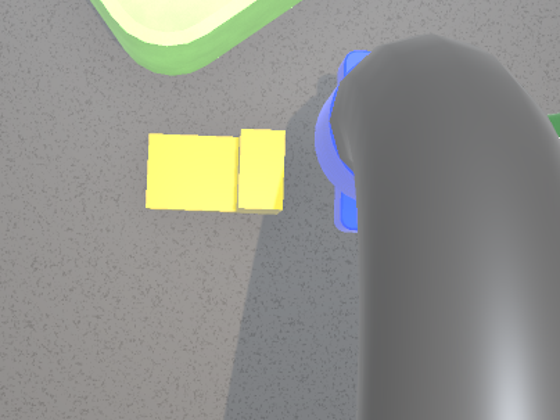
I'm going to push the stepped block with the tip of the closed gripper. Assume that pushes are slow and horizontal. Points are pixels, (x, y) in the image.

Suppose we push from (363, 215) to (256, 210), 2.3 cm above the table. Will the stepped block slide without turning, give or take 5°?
No
